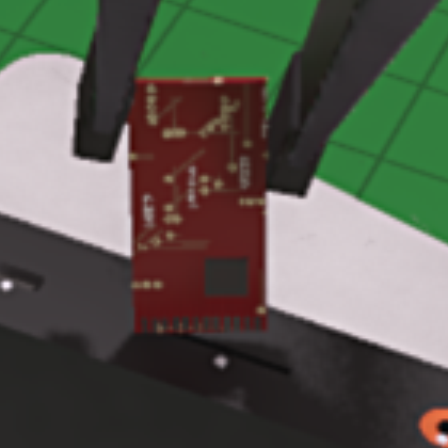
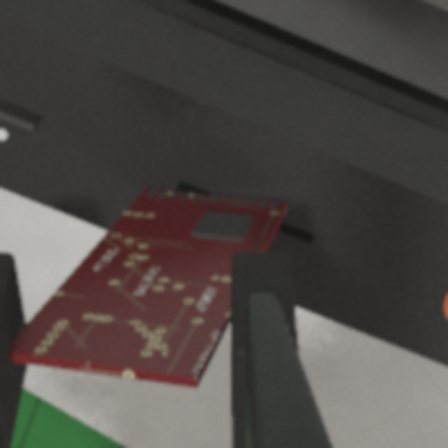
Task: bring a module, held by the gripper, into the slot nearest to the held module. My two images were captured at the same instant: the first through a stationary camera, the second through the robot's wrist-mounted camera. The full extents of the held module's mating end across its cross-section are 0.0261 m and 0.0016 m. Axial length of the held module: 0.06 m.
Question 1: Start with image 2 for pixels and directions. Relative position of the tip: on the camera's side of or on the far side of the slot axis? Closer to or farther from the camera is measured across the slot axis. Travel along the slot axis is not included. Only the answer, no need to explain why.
camera's side

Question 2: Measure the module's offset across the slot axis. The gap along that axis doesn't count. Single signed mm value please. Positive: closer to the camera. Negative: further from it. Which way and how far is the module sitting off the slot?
2

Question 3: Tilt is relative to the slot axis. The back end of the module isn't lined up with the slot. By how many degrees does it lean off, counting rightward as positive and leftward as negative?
-8°

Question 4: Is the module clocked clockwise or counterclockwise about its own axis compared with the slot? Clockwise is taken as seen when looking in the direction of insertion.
counterclockwise

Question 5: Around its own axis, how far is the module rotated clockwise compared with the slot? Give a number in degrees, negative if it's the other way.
-21

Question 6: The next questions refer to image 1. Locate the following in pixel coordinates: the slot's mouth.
[227, 350]

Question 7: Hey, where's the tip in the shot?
[201, 330]

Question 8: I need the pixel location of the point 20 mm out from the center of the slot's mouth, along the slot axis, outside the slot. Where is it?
[240, 274]

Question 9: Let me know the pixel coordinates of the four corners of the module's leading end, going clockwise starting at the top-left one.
[134, 328], [267, 326], [267, 332], [134, 333]

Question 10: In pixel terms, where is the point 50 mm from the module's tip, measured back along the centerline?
[197, 125]

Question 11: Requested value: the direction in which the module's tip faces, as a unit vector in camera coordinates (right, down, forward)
[0.02, 0.81, 0.59]

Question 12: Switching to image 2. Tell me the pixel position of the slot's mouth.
[246, 212]

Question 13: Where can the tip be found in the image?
[215, 199]

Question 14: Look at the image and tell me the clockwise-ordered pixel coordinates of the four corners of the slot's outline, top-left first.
[180, 180], [315, 235], [310, 244], [176, 189]

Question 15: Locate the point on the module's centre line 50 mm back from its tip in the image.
[124, 331]

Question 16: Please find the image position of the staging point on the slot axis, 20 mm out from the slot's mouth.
[234, 263]

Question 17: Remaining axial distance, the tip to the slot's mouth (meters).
0.002 m

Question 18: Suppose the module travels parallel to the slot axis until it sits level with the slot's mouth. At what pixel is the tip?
[216, 195]

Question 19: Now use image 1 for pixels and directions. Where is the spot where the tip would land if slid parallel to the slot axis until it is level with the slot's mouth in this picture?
[200, 337]

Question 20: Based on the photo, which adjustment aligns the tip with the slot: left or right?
right

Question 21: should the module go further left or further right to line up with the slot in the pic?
further right
